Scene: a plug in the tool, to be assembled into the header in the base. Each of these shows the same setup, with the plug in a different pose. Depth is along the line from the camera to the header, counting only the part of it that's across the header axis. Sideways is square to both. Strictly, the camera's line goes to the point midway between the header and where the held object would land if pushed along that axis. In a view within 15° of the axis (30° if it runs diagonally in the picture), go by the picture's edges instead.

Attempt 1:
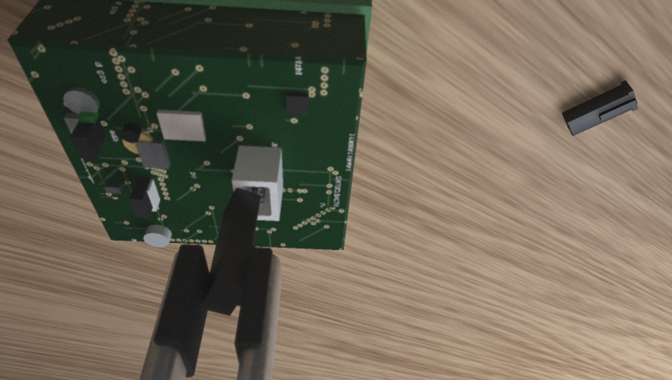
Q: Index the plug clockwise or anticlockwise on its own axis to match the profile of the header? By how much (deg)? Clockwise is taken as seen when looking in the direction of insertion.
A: anticlockwise, 23°
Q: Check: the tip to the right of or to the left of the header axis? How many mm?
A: left, 3.5 mm

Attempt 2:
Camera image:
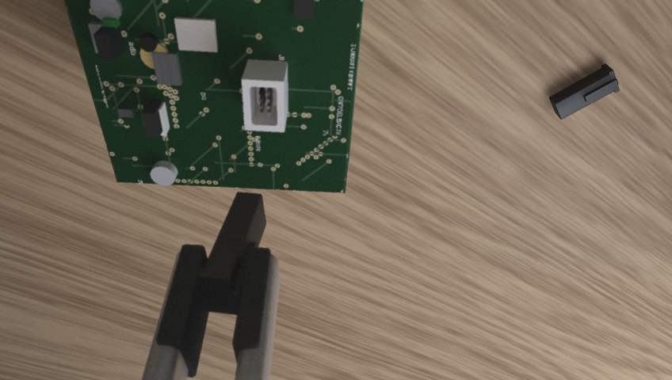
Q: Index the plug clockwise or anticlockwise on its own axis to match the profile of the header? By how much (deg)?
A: clockwise, 4°

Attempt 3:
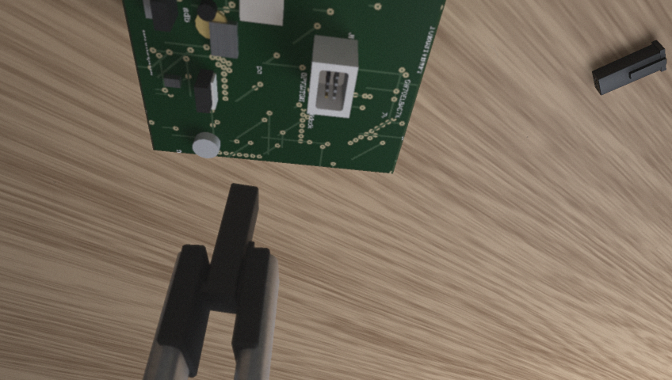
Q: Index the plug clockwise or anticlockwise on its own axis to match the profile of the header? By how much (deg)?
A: anticlockwise, 1°
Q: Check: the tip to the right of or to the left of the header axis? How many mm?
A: left, 17.7 mm

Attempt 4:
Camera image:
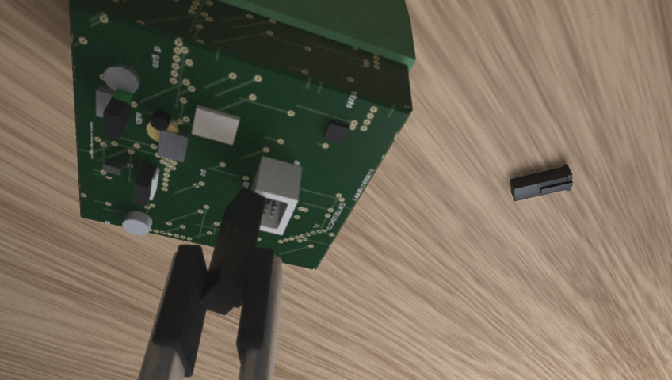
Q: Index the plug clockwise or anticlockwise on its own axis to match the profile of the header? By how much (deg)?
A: anticlockwise, 14°
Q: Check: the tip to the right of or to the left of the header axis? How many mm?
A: left, 6.4 mm

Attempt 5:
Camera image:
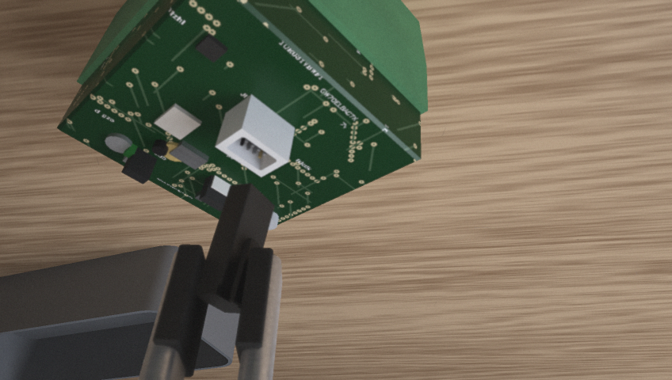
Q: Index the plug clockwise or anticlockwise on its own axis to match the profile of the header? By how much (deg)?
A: anticlockwise, 18°
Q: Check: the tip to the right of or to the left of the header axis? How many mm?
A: right, 2.6 mm

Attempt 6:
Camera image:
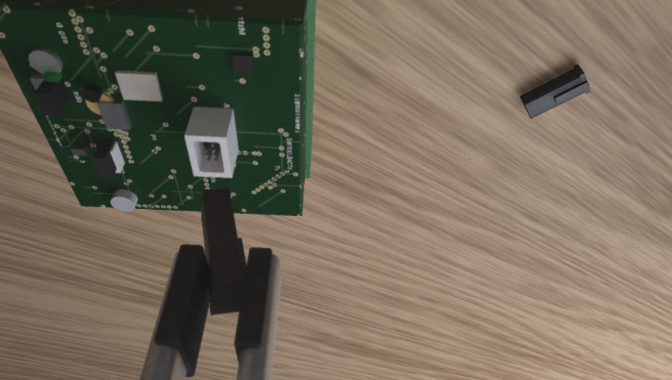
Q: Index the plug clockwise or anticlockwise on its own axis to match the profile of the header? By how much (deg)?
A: anticlockwise, 10°
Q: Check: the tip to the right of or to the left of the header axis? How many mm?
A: right, 4.2 mm

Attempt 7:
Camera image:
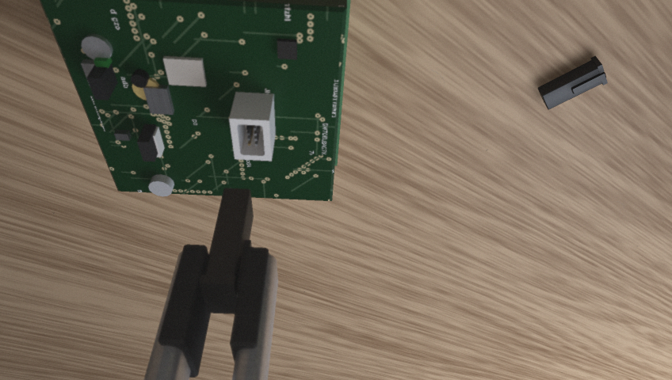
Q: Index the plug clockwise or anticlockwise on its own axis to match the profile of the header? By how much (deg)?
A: 0°
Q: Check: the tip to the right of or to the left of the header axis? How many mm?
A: 0.0 mm

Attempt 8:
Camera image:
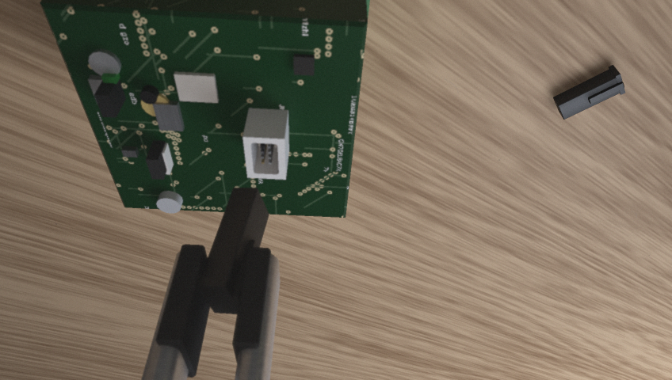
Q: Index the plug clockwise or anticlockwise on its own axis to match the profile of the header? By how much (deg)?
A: clockwise, 12°
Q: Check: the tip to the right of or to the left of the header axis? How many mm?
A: left, 1.6 mm
